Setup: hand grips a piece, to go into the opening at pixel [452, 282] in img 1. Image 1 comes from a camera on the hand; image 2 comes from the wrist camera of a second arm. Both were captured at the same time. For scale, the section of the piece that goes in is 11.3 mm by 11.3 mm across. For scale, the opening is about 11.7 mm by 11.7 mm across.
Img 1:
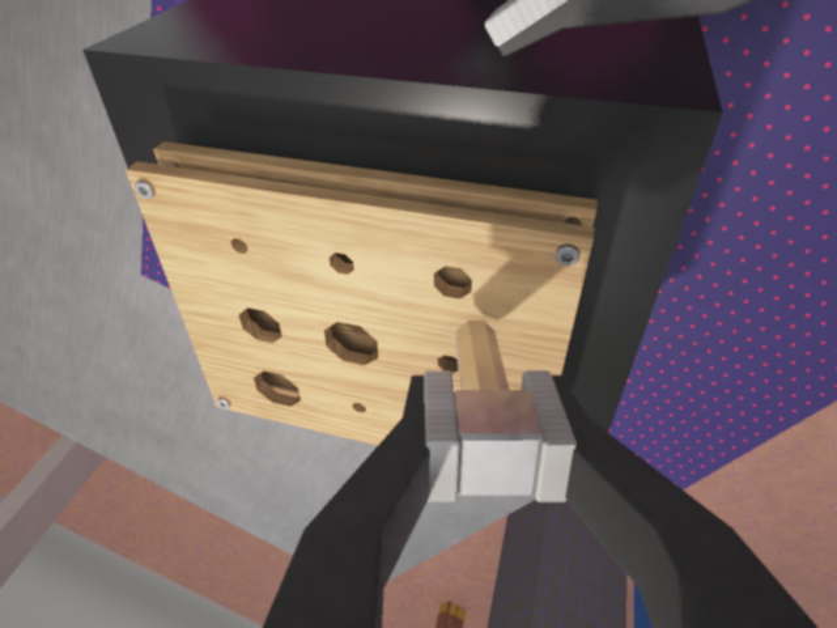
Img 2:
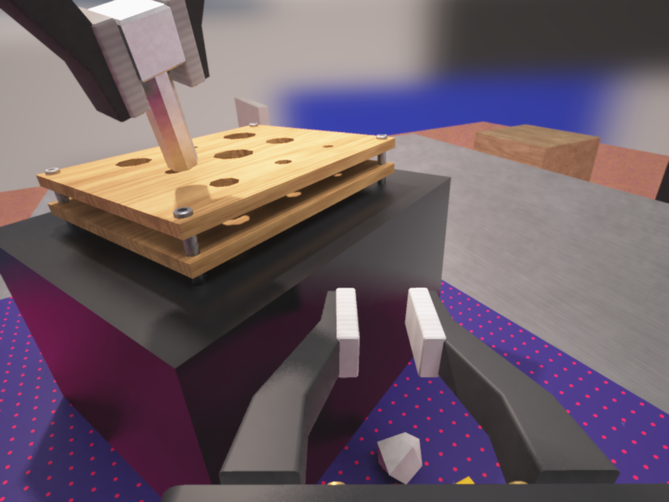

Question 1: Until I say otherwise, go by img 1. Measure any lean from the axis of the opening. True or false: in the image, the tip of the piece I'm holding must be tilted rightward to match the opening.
True
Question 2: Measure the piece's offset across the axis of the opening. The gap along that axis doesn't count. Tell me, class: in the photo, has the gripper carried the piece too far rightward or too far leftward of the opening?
It has carried it too far rightward.
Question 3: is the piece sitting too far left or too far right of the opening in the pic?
too far right
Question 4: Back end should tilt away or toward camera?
away
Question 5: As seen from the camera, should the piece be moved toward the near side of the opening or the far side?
near
